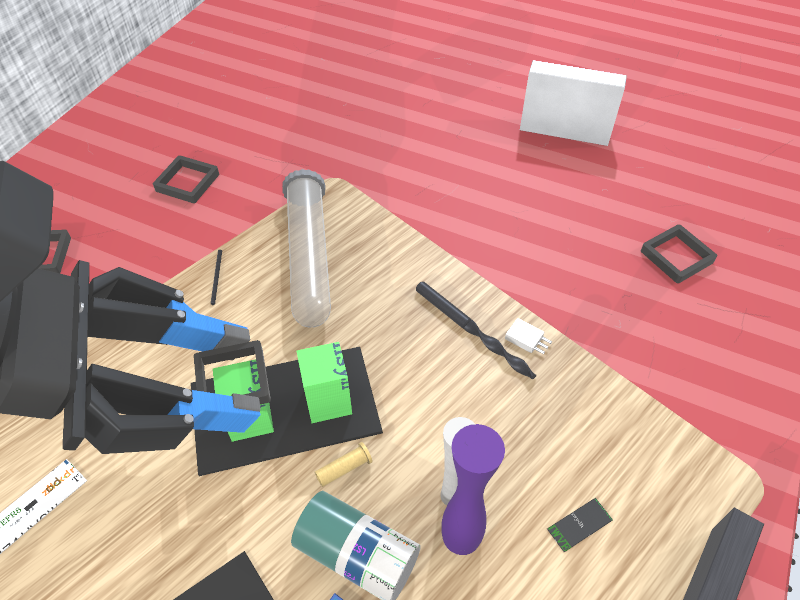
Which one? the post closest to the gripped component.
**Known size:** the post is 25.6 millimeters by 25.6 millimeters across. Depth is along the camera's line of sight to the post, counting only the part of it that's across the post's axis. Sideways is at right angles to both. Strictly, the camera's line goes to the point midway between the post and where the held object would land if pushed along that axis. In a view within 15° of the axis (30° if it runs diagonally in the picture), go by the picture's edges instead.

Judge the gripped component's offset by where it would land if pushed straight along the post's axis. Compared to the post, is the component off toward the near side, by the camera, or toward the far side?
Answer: Toward the far side, 1.3 mm.
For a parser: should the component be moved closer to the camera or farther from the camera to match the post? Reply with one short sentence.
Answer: It should be moved closer to the camera.
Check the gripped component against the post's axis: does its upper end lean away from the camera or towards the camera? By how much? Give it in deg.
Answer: 0°
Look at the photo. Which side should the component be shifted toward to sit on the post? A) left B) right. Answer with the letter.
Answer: B
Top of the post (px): (237, 382)
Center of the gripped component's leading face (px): (233, 381)
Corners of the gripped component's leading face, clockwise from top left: (196, 361), (262, 347), (271, 402), (201, 417)
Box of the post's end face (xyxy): [212, 359, 262, 406]
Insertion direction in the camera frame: [0.01, 0.61, 0.79]
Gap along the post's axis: 0.02 cm
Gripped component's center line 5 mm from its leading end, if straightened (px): (231, 376)
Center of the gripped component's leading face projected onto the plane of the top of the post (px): (233, 381)
